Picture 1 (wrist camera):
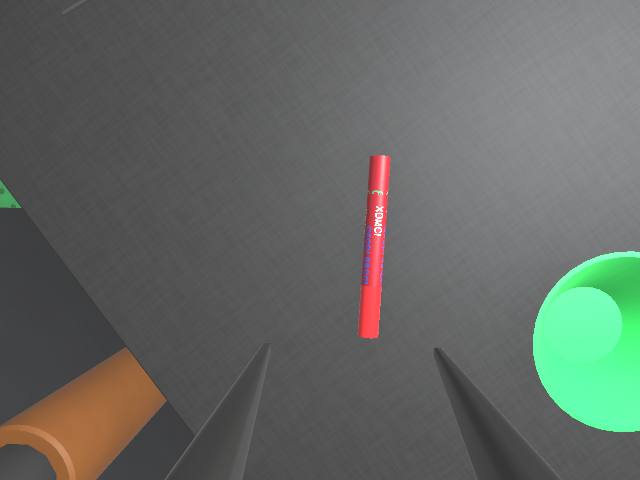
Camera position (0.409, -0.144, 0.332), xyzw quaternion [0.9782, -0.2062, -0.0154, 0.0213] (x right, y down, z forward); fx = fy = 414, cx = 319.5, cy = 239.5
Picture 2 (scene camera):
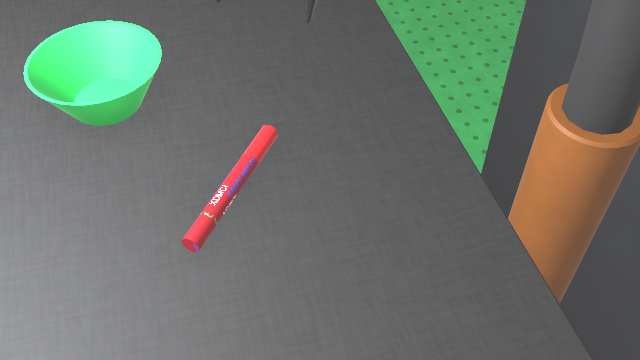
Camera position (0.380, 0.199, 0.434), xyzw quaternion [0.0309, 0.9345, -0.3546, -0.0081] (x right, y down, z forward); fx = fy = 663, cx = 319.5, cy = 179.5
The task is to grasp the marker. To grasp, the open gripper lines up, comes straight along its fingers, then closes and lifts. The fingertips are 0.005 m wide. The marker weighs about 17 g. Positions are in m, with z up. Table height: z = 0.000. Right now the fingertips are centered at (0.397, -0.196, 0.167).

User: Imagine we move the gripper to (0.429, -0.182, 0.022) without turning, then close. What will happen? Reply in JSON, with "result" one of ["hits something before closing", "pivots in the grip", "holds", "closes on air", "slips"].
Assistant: {"result": "closes on air"}

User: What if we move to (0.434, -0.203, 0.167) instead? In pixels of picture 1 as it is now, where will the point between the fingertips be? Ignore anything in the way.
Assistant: (443, 329)

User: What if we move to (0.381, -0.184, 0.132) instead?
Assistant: (308, 317)
